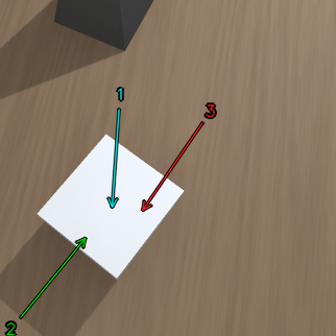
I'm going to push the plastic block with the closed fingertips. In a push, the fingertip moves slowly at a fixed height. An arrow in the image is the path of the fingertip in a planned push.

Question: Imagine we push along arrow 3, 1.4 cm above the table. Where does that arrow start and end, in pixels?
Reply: From [202, 122] to [142, 210]

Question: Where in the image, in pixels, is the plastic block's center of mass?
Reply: [111, 209]

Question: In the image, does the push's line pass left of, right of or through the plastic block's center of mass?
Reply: Right of it

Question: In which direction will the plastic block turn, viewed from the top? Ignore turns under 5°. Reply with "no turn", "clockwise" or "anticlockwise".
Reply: clockwise
